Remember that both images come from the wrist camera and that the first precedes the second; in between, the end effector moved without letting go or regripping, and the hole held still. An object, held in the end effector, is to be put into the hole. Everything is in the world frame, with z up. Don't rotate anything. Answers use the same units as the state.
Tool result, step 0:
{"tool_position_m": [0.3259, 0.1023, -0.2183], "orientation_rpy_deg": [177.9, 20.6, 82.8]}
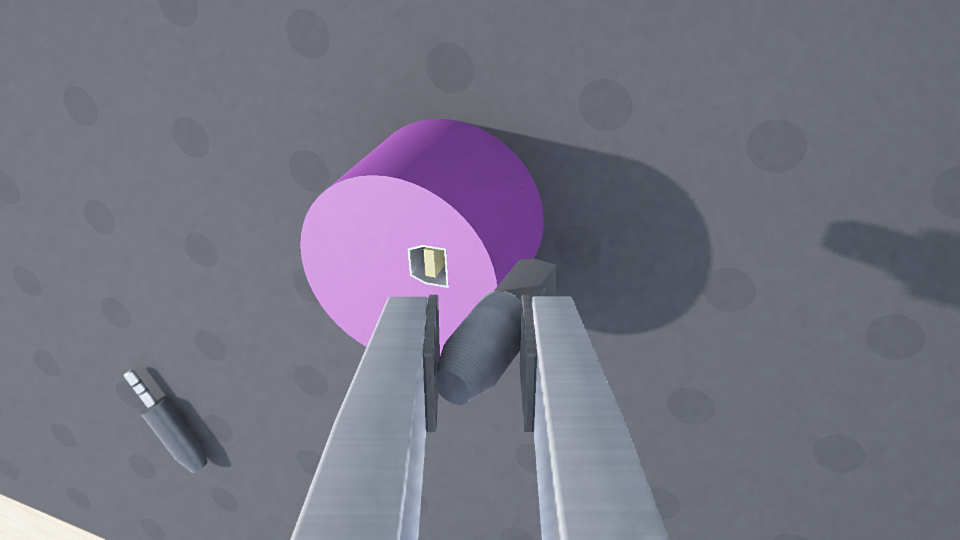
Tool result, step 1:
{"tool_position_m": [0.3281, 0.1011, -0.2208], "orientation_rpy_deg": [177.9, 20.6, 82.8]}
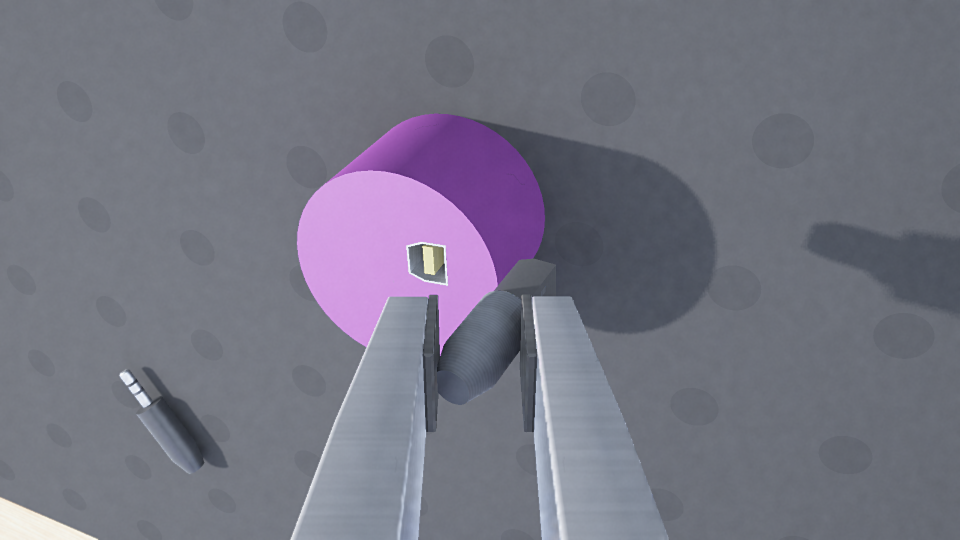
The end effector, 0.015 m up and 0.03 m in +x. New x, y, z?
[0.3581, 0.1011, -0.2058]
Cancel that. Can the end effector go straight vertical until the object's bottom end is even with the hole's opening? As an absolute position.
[0.3281, 0.1011, -0.2291]
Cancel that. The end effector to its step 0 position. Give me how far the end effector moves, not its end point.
[-0.0022, 0.0012, 0.0025]
